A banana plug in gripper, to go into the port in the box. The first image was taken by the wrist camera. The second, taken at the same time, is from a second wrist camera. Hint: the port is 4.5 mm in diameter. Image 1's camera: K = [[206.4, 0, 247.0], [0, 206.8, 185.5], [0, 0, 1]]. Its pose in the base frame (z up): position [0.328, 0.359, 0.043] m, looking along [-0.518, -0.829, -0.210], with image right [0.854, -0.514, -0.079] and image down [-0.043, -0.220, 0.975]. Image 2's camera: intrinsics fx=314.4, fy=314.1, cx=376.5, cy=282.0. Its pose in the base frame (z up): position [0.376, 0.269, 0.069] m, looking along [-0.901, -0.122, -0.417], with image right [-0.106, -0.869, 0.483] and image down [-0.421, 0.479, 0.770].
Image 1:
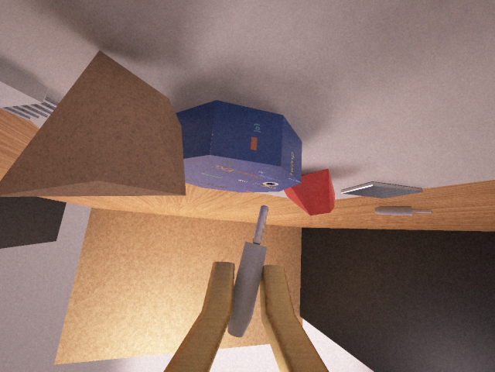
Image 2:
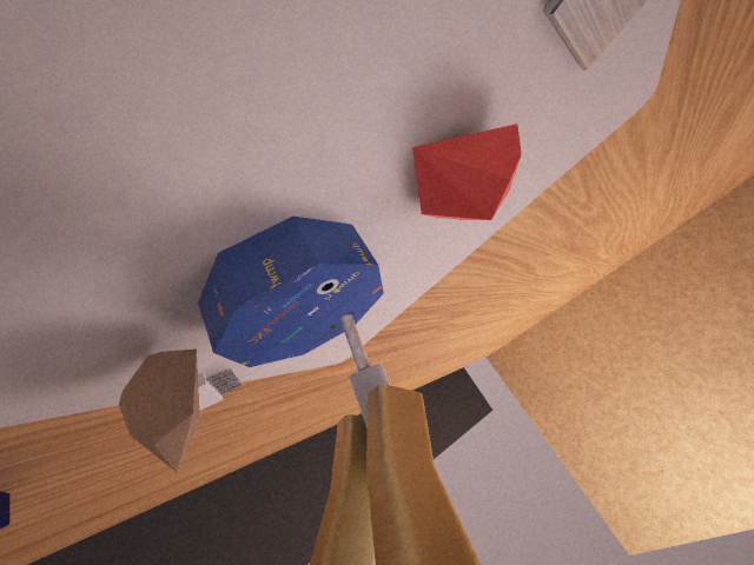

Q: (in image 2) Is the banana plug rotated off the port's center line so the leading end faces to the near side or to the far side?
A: Near side
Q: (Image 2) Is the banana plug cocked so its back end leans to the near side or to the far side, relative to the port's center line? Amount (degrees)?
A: 7 degrees to the far side
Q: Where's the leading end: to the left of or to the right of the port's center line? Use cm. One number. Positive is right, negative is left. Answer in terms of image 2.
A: 0.1
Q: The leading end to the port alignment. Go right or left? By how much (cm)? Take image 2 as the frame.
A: 0.1 cm left
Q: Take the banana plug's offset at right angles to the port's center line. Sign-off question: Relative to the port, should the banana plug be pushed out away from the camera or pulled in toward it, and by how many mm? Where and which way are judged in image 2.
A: In toward the camera, 2 mm
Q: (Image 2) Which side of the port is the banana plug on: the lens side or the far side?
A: the far side
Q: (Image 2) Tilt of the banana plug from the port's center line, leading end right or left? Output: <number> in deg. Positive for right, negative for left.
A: 8
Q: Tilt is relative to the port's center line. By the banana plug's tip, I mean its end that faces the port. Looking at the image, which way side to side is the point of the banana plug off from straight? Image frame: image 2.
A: Right
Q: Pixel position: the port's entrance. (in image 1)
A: [270, 183]
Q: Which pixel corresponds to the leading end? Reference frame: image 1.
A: [265, 206]
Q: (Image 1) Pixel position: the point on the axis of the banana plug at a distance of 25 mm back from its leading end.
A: [252, 260]
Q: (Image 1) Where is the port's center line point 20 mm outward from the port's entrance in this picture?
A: [268, 226]
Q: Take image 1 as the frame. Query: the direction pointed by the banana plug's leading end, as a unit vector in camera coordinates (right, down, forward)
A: [0.25, -0.93, 0.26]
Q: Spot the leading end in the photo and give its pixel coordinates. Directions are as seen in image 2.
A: [345, 315]
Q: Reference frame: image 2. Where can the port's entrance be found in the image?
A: [327, 286]
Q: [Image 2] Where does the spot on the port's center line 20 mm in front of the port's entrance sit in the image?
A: [355, 339]
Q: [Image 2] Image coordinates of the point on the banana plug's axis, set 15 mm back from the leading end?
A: [361, 360]
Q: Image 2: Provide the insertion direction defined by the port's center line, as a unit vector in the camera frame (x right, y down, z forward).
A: [-0.48, -0.77, 0.42]
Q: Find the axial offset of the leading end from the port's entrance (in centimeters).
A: 1.1
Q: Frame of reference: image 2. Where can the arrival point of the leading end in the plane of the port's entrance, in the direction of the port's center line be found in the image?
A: [330, 289]
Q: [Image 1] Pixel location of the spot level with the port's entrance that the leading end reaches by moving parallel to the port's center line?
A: [266, 184]
